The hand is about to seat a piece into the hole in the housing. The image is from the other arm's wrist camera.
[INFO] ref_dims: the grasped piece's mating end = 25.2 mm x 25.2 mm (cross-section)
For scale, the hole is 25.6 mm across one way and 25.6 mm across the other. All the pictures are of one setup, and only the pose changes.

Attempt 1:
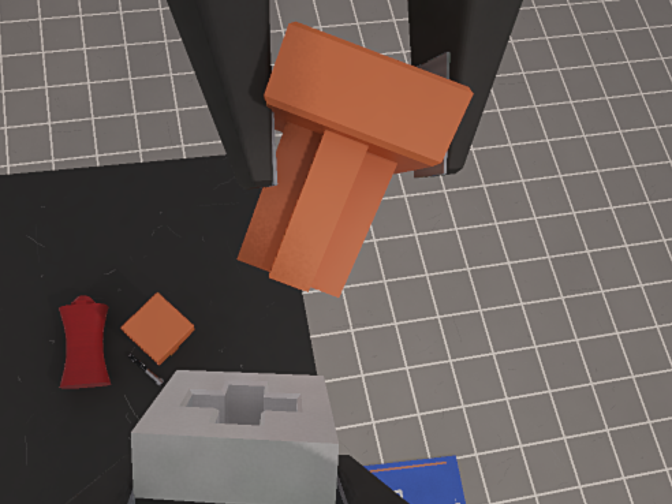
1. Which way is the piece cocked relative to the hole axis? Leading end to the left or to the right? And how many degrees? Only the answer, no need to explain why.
Left, 20°
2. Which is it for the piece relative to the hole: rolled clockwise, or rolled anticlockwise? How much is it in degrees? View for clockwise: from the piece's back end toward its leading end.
Anticlockwise, 1°
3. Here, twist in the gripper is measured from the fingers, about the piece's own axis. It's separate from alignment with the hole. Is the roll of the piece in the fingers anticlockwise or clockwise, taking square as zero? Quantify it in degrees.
Clockwise, 22°
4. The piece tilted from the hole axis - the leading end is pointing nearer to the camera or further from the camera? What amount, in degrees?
Further, 3°
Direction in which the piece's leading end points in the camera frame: [-0.34, 0.90, 0.28]
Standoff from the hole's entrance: 28.1 mm

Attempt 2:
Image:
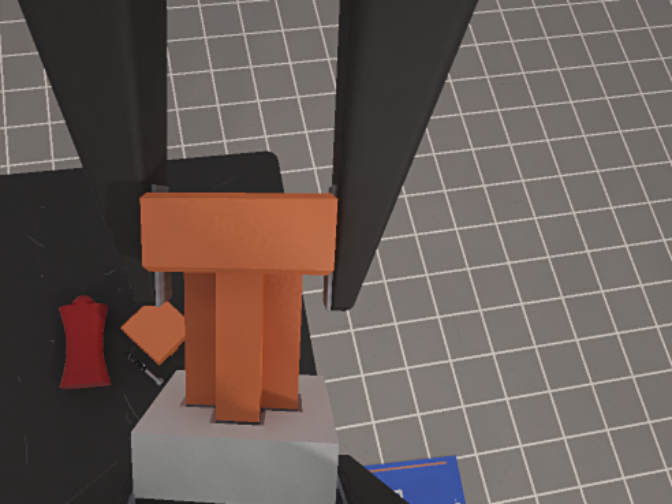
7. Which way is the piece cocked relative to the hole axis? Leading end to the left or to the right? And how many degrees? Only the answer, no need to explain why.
0°
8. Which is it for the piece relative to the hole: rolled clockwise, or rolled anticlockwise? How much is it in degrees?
0°
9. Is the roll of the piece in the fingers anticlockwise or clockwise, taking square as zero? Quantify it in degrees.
0°
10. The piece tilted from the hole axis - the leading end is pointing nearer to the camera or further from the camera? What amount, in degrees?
0°
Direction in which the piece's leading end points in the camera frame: [-0.01, 0.97, 0.22]
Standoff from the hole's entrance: 0.2 mm

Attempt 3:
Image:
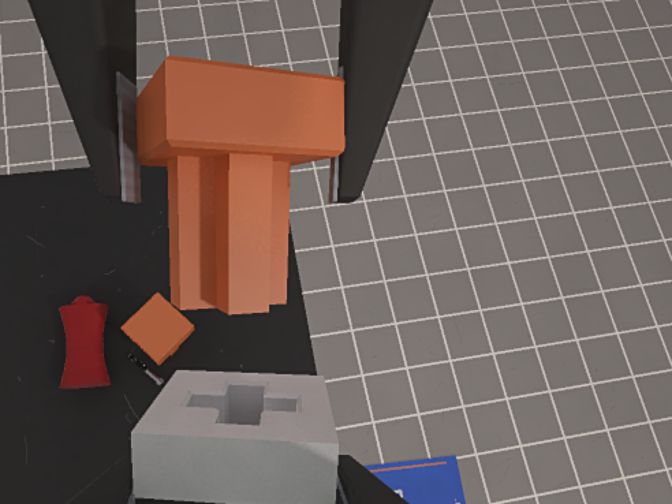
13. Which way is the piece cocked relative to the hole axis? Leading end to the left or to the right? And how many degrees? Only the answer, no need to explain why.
0°
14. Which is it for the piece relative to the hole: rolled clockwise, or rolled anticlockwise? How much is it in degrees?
Anticlockwise, 27°
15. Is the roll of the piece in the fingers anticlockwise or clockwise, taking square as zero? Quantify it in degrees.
Anticlockwise, 27°
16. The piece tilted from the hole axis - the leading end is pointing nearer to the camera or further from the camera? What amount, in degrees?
0°
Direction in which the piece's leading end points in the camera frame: [-0.01, 0.97, 0.22]
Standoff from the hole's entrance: 22.2 mm

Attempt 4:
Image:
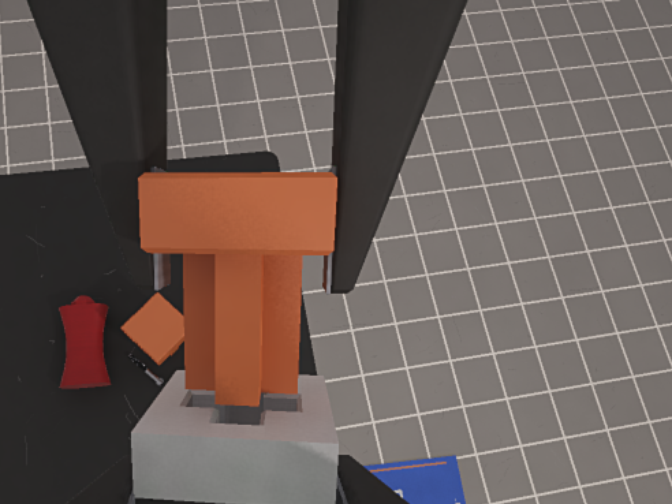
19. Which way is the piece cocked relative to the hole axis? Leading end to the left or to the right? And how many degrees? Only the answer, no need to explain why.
0°
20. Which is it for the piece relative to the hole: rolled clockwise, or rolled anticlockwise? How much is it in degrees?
0°
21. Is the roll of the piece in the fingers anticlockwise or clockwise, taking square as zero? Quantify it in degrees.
0°
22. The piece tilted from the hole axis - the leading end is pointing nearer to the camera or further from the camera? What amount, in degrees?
0°
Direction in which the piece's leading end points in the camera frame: [-0.01, 0.97, 0.22]
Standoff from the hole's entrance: 3.7 mm

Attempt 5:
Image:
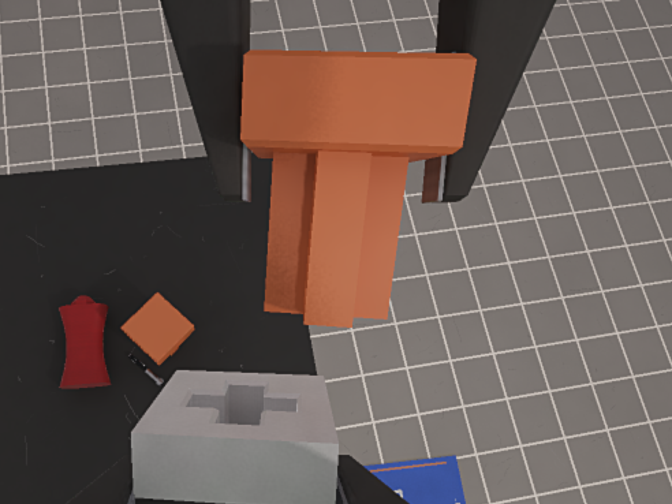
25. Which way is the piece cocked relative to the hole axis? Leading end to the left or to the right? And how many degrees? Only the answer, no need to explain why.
Left, 2°
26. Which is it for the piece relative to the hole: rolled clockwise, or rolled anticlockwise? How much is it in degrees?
0°
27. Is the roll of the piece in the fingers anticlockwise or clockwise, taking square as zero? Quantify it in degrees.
0°
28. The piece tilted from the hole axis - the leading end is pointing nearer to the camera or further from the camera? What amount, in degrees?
Further, 4°
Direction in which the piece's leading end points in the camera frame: [-0.04, 0.96, 0.29]
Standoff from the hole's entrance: 22.3 mm
